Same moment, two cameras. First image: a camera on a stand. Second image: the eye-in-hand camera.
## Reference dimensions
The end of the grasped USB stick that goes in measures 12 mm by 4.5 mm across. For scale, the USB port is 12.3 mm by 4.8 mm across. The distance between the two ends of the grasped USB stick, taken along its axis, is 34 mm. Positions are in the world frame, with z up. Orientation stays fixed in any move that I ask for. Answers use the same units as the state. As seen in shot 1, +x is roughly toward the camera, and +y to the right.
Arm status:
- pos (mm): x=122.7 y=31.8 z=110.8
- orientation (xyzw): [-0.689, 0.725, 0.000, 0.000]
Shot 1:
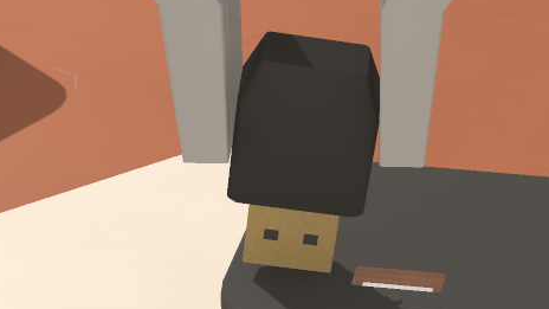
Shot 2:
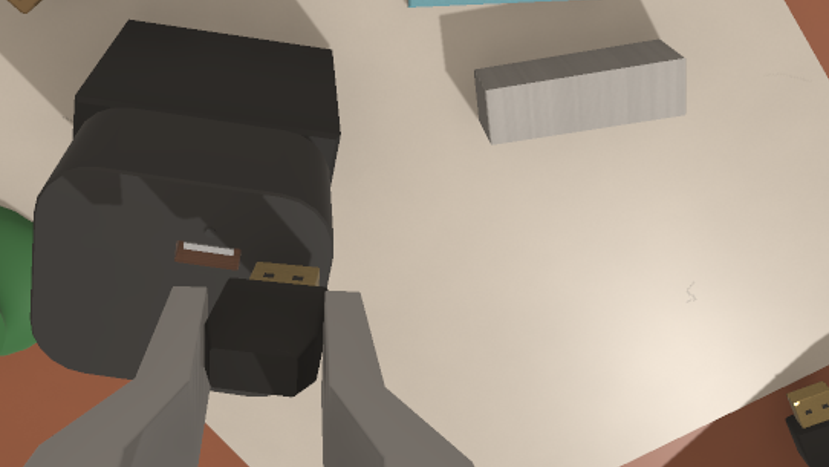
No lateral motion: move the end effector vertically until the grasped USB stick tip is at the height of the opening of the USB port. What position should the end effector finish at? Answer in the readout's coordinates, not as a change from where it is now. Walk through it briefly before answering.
Now at x=122.7 y=31.8 z=110.8
Move by x=0.0 y=0.0 z=-1.2
x: 122.7 + 0.0 = 122.7
y: 31.8 + 0.0 = 31.8
z: 110.8 - 1.2 = 109.6
So: x=122.7 y=31.8 z=109.6

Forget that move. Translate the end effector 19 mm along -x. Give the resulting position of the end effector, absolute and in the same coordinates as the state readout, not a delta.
x=103.7 y=31.8 z=110.8
